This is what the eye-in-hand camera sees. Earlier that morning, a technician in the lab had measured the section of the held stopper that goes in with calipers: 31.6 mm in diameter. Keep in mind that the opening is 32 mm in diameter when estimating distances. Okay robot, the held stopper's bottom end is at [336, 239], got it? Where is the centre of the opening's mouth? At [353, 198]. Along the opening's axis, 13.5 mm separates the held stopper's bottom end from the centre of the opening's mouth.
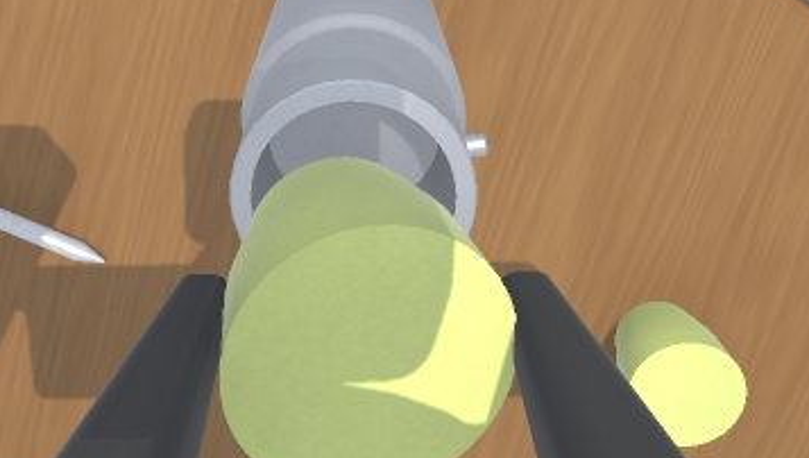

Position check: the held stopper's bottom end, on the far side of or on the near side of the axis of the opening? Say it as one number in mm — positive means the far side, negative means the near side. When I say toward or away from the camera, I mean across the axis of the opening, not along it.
-1.1
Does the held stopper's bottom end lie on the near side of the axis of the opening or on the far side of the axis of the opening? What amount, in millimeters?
1.1 mm to the near side
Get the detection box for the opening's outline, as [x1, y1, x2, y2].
[250, 101, 456, 290]
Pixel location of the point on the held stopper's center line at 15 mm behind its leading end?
[356, 307]
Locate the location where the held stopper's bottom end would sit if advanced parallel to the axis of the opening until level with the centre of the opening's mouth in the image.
[338, 191]
